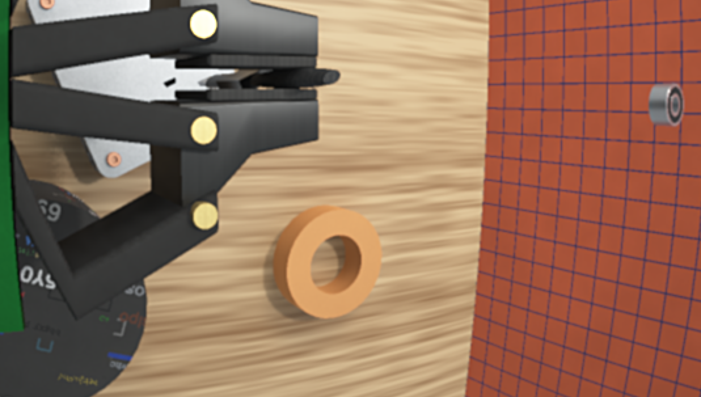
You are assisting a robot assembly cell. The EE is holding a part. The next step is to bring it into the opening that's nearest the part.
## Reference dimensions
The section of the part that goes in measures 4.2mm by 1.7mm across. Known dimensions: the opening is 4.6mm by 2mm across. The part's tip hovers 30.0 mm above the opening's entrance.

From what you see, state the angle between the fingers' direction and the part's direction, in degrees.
90
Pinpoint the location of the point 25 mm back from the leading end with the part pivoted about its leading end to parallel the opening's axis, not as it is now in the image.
[242, 80]
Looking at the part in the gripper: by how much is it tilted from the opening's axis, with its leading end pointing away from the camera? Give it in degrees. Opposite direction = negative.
0
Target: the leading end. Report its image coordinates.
[204, 81]
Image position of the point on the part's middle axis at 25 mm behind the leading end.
[242, 80]
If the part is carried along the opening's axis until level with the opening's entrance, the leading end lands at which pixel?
[170, 83]
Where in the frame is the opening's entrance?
[170, 82]
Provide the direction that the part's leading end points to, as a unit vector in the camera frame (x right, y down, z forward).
[-0.51, -0.01, 0.86]
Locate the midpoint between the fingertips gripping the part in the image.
[293, 78]
